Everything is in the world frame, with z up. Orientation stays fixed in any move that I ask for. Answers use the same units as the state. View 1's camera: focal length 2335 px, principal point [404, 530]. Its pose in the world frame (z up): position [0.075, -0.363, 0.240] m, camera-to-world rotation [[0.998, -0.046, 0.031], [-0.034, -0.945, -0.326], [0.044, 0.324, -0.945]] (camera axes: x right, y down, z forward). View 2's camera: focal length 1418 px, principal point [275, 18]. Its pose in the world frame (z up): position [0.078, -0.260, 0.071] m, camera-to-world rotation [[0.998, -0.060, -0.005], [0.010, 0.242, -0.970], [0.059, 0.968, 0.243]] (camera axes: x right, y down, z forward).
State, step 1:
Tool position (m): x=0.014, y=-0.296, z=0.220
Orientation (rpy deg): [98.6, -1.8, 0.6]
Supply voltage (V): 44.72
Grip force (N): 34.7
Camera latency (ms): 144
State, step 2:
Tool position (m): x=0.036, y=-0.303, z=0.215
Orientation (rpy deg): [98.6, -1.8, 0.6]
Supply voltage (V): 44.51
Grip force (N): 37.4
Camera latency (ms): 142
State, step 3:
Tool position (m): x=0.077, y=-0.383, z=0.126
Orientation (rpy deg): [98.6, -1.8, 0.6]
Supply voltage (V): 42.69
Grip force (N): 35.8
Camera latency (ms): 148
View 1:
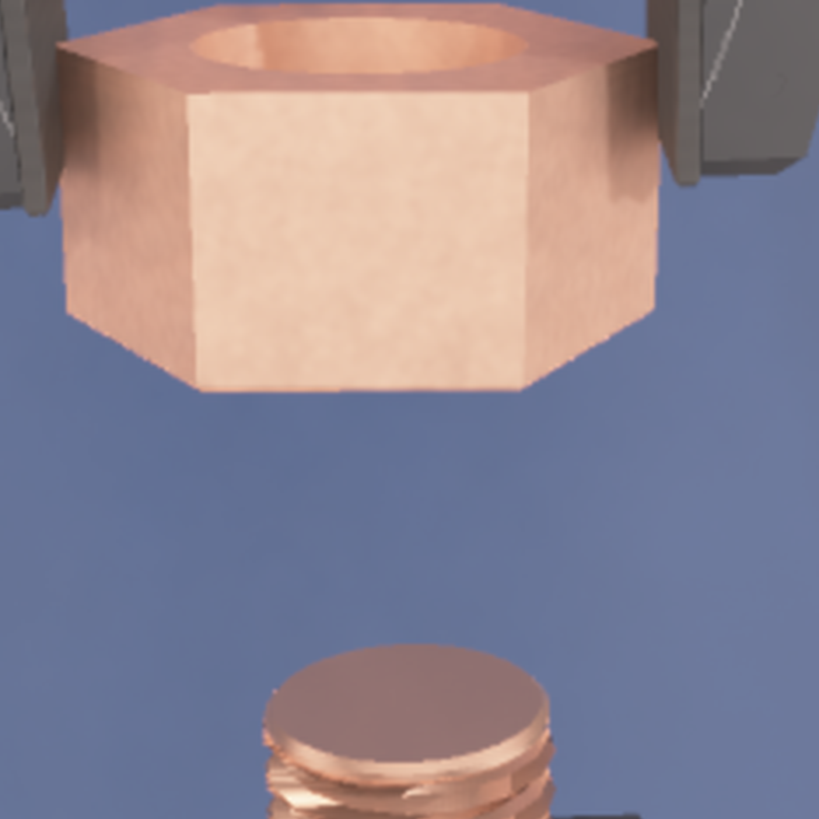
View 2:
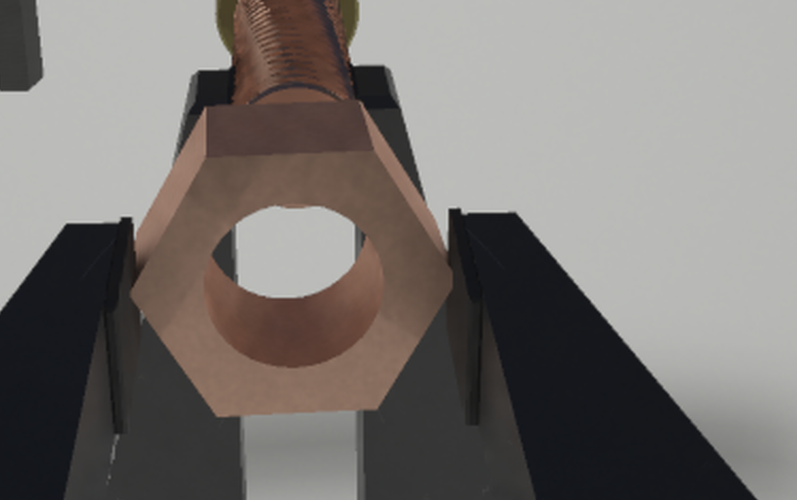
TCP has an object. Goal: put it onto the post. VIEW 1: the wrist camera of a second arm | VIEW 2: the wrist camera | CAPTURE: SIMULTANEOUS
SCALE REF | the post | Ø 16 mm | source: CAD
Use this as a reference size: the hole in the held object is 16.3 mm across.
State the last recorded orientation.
[98.6, -1.8, 0.6]
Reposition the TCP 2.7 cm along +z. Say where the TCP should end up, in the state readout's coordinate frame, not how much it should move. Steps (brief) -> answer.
Now at x=0.077, y=-0.383, z=0.126
Move by x=0.000, y=0.000, z=0.027
x: 0.077 + 0.000 = 0.077
y: -0.383 + 0.000 = -0.383
z: 0.126 + 0.027 = 0.153
=> x=0.077, y=-0.383, z=0.153
